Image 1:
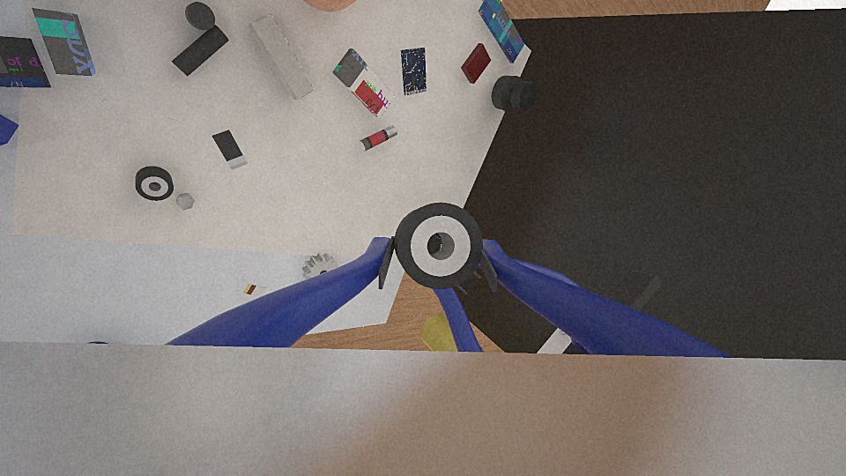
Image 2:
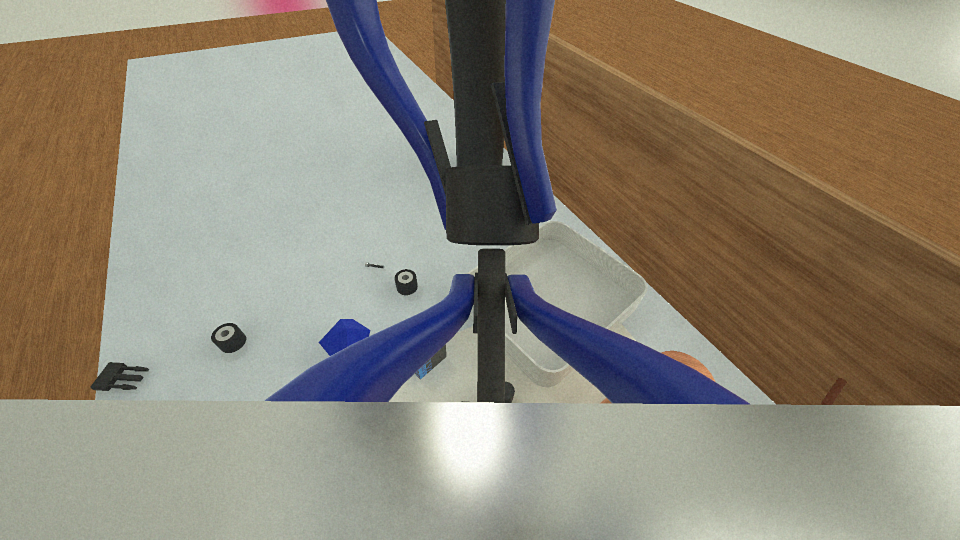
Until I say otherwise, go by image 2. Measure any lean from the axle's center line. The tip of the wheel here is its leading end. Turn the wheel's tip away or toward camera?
toward

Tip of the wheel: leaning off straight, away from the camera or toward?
Away

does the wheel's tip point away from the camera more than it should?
yes
